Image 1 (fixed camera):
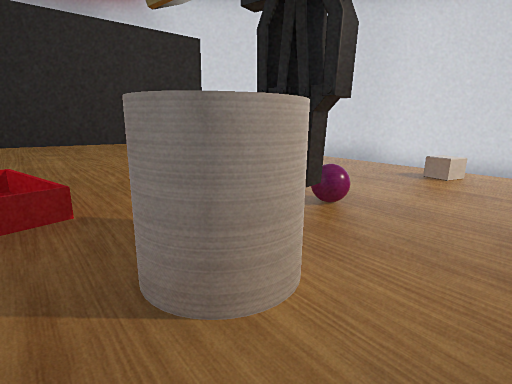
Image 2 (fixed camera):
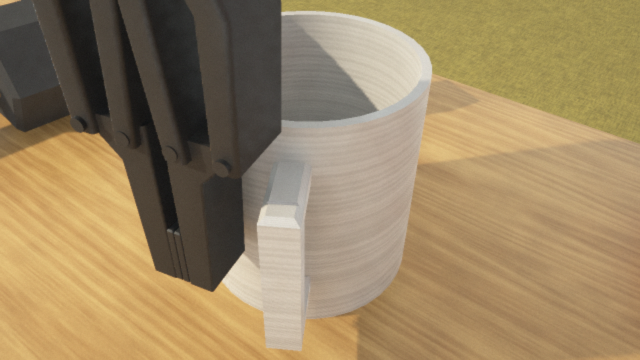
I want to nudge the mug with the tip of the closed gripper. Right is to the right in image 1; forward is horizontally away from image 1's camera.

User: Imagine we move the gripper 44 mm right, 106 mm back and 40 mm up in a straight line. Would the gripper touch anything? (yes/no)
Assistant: yes
